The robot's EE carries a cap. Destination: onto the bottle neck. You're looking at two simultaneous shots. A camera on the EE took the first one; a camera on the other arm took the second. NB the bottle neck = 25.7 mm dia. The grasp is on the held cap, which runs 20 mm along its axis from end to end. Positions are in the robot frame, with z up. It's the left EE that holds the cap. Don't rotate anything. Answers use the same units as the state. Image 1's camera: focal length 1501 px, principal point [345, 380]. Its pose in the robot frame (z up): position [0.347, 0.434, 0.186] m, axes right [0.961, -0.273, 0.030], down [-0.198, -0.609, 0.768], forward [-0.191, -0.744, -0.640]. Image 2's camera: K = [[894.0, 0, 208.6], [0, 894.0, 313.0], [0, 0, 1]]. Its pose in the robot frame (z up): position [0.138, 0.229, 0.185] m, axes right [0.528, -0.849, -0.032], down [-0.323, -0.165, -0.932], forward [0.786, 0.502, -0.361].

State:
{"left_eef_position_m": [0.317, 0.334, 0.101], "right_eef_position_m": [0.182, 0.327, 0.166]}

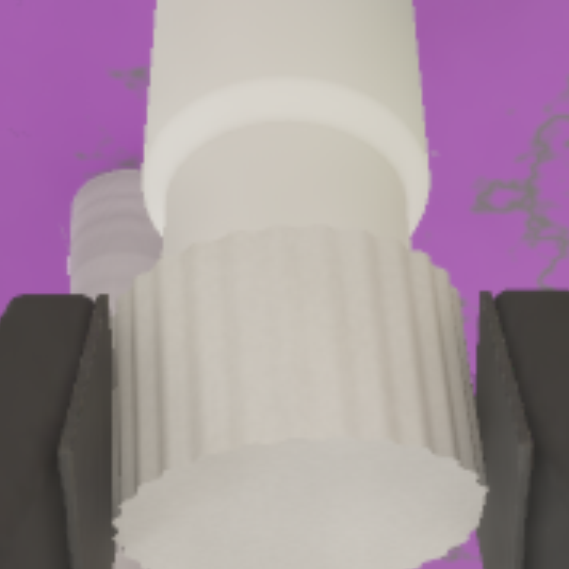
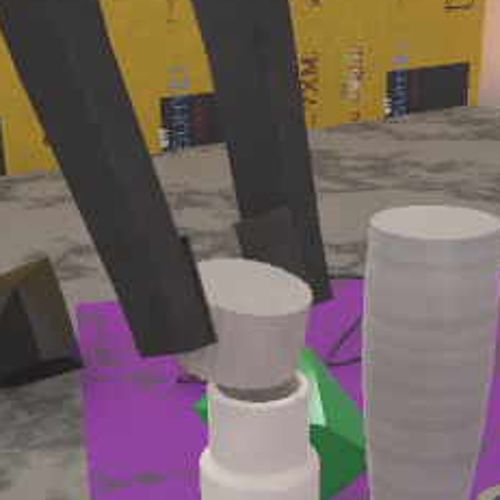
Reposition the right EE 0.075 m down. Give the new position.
[0.182, 0.327, 0.091]
